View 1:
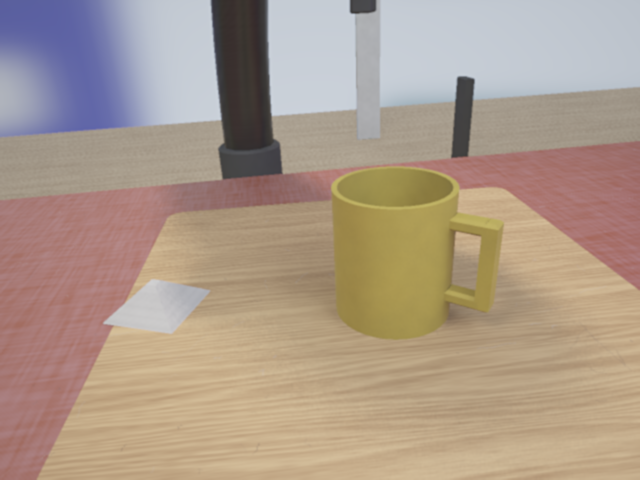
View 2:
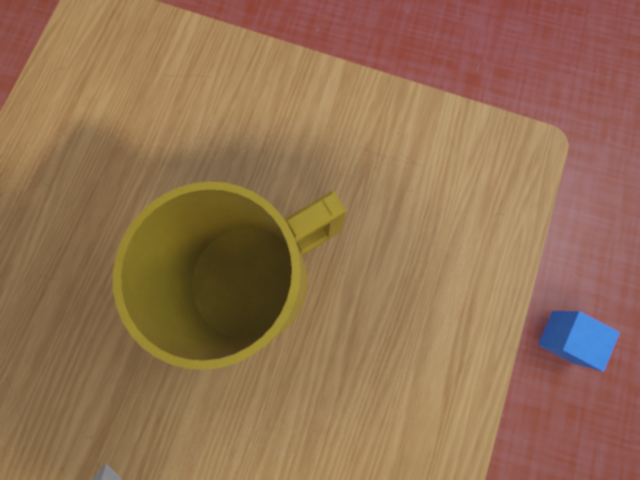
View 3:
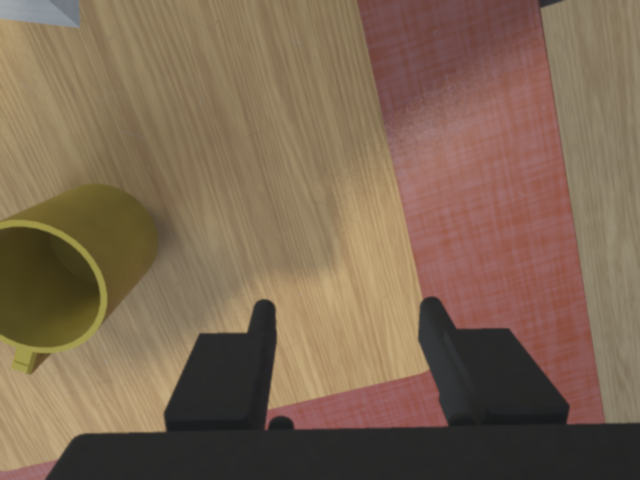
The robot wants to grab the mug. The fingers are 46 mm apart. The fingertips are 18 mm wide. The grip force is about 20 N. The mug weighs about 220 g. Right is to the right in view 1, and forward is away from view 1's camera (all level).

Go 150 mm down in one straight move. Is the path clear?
Yes.
